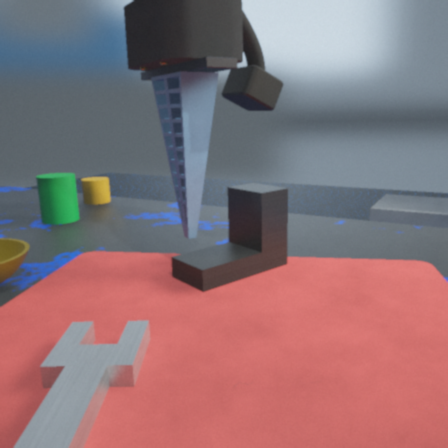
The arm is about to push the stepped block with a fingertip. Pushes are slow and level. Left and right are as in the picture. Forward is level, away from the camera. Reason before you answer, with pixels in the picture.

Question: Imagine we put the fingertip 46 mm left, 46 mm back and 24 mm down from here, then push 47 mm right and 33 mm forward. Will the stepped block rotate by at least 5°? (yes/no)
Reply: Center of mass: [244, 238]
Path: [116, 293] to [191, 273]
Looking along the push, its line passes 1 mm left of the center of mass.
That leaves almost no lever to turn it.
Answer: no
